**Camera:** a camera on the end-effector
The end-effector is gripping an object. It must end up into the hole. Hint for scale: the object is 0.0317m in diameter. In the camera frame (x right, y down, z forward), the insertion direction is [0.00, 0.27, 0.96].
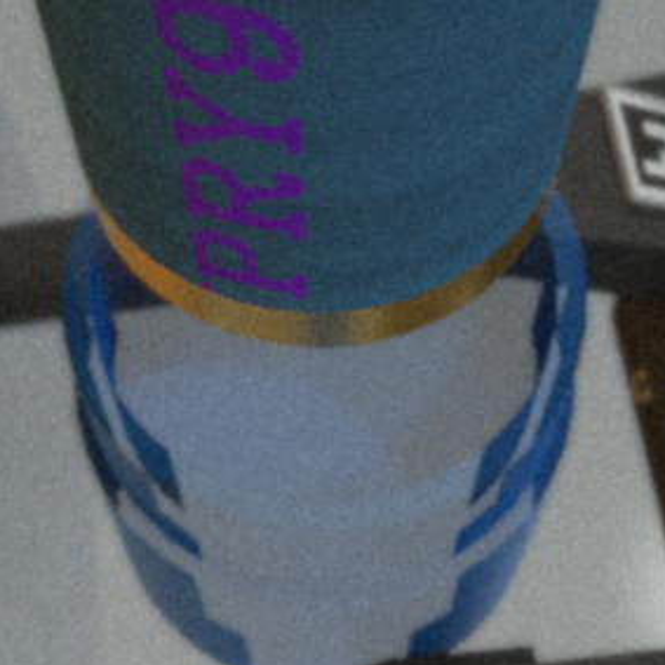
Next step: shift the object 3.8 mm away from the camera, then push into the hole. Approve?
Yes. It's already straight, so go ahead.
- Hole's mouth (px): (324, 285)
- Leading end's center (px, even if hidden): (320, 155)
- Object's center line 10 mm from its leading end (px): (319, 47)
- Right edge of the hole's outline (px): (558, 283)
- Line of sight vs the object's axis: 37 degrees
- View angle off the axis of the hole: 32 degrees
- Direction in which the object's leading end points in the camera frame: [0.00, 0.27, 0.96]
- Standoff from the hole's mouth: 21.9 mm
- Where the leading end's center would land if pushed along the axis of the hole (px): (322, 325)
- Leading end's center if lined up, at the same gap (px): (322, 107)
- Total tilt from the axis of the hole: 0 degrees
